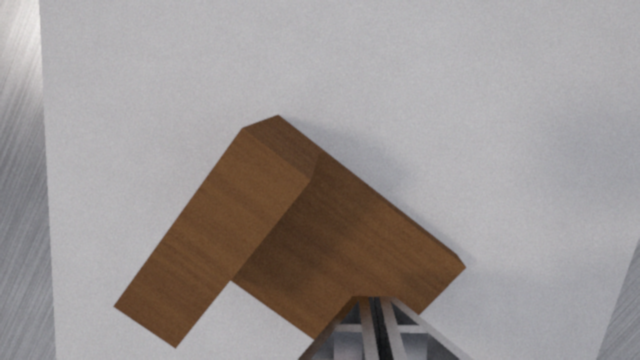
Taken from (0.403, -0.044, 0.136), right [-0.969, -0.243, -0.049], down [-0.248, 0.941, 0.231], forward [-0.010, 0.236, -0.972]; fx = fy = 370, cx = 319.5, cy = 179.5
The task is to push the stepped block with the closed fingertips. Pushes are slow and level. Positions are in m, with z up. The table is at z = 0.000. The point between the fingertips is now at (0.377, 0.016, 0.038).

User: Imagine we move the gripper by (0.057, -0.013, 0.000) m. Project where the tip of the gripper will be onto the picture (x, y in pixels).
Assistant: (192, 224)

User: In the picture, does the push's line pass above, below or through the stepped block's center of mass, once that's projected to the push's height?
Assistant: Through it

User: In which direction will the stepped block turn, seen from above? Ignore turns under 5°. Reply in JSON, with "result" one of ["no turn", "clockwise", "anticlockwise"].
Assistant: {"result": "no turn"}
